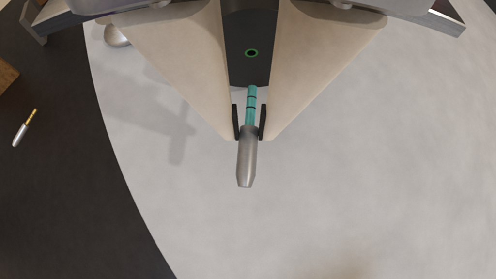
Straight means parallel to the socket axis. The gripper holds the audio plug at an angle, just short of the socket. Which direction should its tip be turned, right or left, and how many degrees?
Left, 7 degrees

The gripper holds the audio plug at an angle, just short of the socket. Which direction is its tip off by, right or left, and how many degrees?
Right, 7 degrees

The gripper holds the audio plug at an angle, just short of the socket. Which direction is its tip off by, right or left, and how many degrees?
Right, 7 degrees
